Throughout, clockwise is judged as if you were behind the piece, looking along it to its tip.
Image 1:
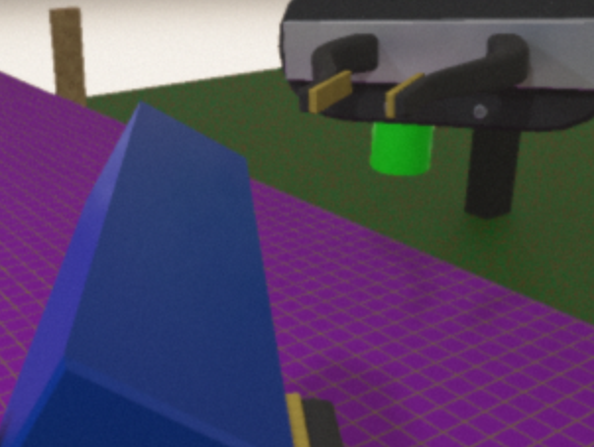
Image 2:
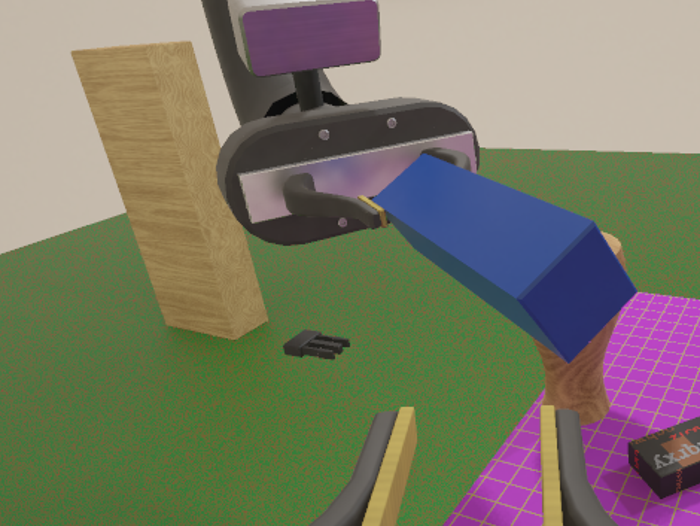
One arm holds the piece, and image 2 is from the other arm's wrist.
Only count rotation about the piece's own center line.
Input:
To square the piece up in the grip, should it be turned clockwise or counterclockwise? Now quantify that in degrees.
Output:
counterclockwise, 30°
